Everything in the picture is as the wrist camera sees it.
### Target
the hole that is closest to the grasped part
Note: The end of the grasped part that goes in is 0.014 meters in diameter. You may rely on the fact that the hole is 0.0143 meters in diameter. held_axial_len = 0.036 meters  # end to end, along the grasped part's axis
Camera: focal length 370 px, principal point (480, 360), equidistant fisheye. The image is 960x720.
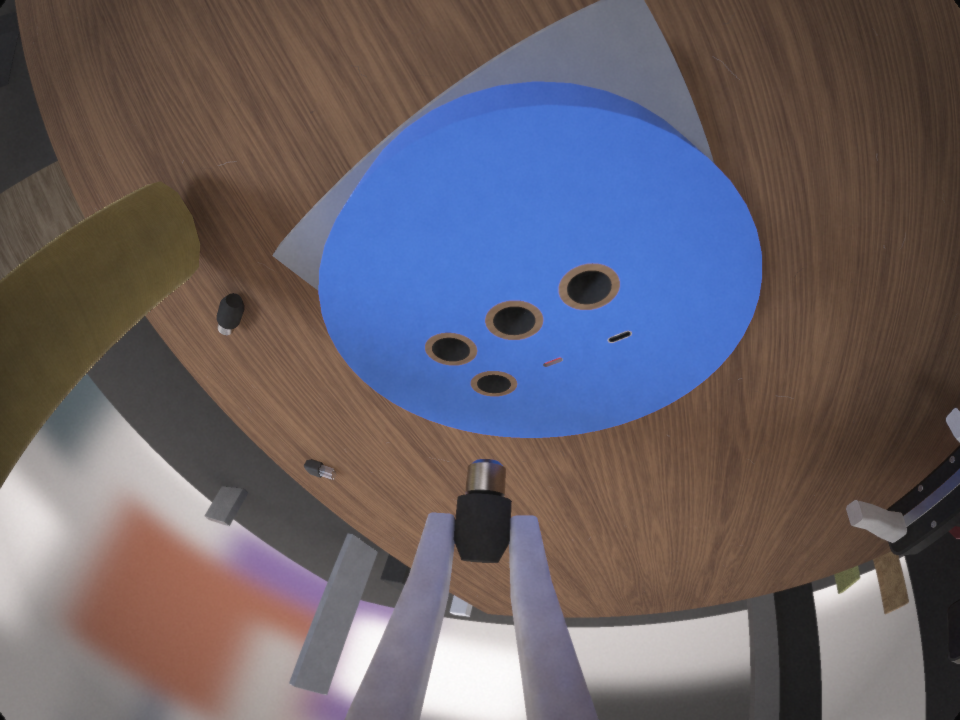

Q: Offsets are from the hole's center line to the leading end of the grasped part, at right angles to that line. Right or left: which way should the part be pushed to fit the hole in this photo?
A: It should be pushed to the right.
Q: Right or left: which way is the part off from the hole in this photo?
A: It's off to the left.
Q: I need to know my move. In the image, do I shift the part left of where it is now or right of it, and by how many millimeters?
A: Right of it, 1.7 mm
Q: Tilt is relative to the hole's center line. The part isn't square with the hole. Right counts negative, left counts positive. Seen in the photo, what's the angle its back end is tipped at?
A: 2°
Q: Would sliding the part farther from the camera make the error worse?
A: No
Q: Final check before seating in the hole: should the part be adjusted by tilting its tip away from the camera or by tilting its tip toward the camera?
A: It should be adjusted by tilting its tip 2° away from the camera.
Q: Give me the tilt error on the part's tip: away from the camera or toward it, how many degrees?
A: Toward the camera, 2°
